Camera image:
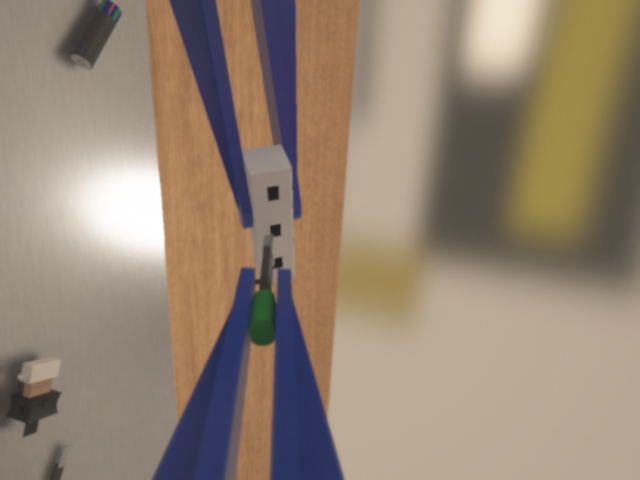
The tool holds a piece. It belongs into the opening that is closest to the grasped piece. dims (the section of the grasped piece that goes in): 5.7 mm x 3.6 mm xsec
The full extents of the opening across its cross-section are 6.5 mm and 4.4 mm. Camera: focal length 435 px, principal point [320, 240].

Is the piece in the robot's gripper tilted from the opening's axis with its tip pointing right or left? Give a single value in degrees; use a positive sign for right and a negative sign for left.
9

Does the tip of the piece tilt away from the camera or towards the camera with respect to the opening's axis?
Away

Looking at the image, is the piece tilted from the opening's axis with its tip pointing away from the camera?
Yes

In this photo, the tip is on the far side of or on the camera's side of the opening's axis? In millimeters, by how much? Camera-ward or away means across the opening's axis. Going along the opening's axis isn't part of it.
1.6 mm to the far side

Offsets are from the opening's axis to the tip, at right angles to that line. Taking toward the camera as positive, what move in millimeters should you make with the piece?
1.6 mm

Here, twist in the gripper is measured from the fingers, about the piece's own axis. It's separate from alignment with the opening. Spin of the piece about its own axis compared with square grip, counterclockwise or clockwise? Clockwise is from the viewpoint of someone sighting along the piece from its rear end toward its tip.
Counterclockwise
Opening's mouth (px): [275, 230]
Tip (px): [269, 241]
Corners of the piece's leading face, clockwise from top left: [264, 235], [273, 234], [275, 247], [266, 248]
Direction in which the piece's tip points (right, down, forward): [-0.07, -0.42, 0.91]
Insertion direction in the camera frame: [-0.30, -0.65, 0.70]
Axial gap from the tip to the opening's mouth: 3.0 mm
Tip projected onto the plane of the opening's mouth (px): [268, 236]
